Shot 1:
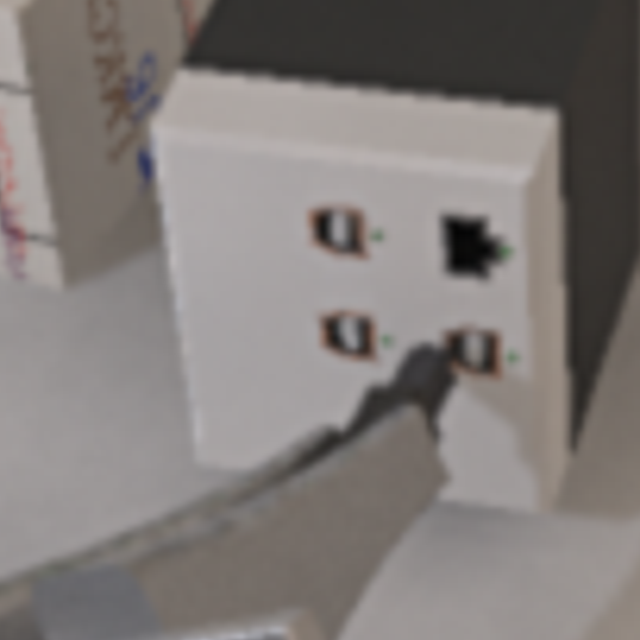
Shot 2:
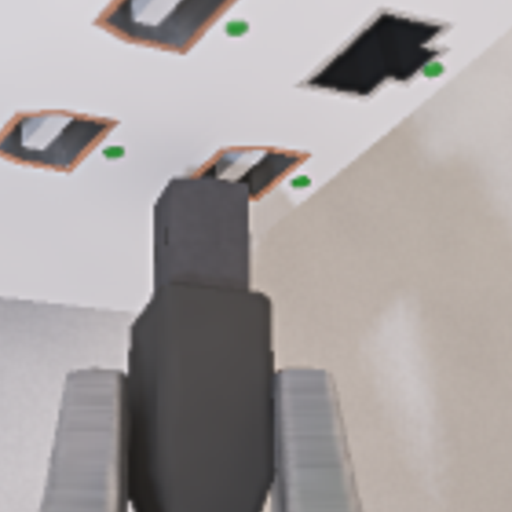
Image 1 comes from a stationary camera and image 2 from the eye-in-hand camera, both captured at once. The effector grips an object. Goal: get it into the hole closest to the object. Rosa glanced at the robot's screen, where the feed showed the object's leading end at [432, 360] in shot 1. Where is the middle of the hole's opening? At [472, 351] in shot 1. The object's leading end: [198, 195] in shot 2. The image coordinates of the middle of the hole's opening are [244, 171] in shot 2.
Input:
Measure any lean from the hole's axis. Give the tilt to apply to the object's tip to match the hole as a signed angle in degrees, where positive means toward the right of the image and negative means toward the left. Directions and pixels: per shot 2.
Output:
-7°

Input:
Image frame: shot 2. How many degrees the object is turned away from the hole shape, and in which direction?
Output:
13° counterclockwise

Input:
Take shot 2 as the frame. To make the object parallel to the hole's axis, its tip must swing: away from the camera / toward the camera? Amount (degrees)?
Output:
1° toward

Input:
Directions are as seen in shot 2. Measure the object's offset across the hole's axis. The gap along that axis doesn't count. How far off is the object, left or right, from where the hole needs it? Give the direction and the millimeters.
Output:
4.7 mm left

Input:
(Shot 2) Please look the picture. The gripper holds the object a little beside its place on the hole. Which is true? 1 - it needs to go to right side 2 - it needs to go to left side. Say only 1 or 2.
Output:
1

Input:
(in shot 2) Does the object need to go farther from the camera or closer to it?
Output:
Farther from the camera, by 3.5 mm.

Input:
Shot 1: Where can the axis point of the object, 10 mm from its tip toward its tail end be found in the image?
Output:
[410, 402]

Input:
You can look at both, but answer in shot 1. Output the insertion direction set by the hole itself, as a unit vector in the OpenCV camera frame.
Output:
[0.27, -0.67, 0.69]

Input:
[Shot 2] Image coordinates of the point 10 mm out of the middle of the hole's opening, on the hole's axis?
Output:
[259, 262]

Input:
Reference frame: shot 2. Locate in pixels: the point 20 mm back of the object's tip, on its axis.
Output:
[199, 391]

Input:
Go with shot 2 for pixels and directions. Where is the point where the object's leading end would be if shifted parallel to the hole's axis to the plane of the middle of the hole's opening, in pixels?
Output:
[193, 163]

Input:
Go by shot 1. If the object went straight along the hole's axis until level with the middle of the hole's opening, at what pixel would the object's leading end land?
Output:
[438, 346]

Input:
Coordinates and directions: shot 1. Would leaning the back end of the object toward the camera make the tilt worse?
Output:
No
